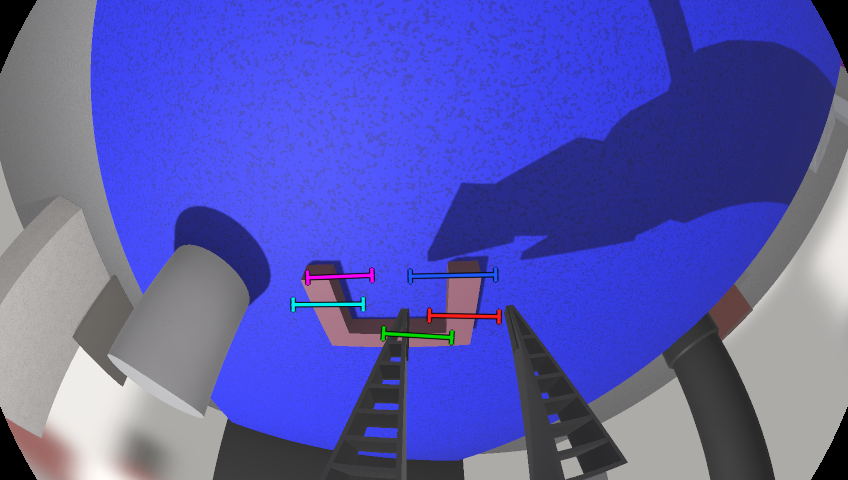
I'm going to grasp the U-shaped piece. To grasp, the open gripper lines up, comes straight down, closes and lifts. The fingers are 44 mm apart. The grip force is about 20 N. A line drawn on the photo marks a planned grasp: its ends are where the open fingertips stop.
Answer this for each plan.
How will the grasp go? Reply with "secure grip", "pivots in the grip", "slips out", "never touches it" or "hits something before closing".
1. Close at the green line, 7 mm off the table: hits something before closing
